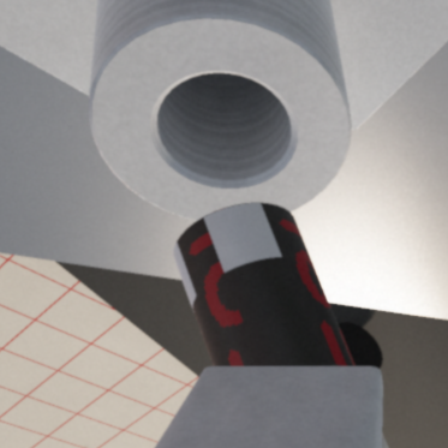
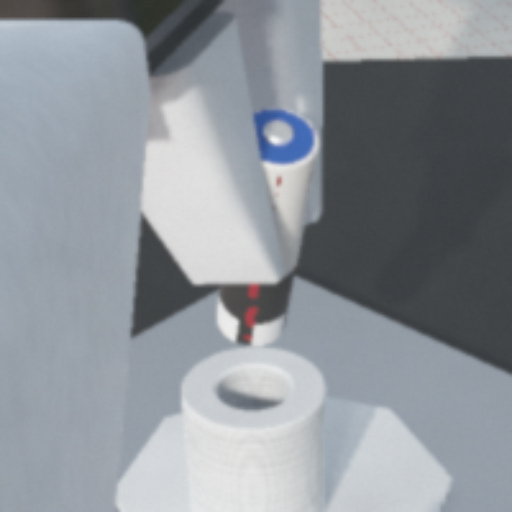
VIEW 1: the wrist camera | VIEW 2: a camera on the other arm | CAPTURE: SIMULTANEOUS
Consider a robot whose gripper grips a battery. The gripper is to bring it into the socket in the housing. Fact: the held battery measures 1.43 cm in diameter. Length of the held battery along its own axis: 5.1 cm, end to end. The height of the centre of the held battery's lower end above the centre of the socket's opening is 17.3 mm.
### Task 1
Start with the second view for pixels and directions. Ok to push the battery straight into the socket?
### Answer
No. Swing the battery's tail end 6.7 degrees to the left and 19.8 degrees further from the camera, pivoting on its tip. Shift the battery 0.8 mm further from the camera. Then push it straight in.
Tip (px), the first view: (235, 237)
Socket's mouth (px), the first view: (225, 134)
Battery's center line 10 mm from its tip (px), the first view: (264, 313)
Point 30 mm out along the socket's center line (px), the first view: (235, 320)
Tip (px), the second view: (251, 319)
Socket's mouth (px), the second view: (253, 386)
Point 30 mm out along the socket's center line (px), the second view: (248, 262)
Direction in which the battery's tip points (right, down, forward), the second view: [-0.14, 0.45, 0.88]
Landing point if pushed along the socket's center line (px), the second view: (254, 388)
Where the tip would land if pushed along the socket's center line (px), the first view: (229, 138)
